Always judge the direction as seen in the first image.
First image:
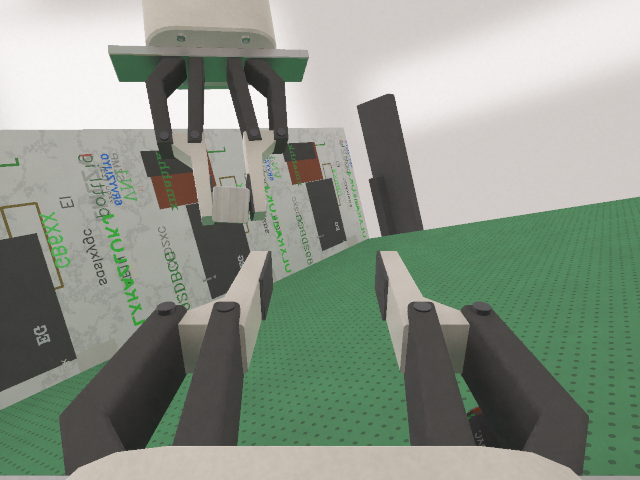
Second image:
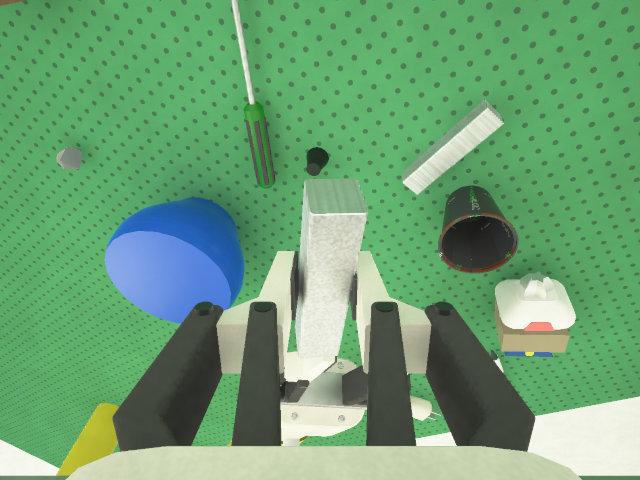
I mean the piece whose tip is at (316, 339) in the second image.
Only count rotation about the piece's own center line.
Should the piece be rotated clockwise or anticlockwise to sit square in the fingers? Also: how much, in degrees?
8° anticlockwise
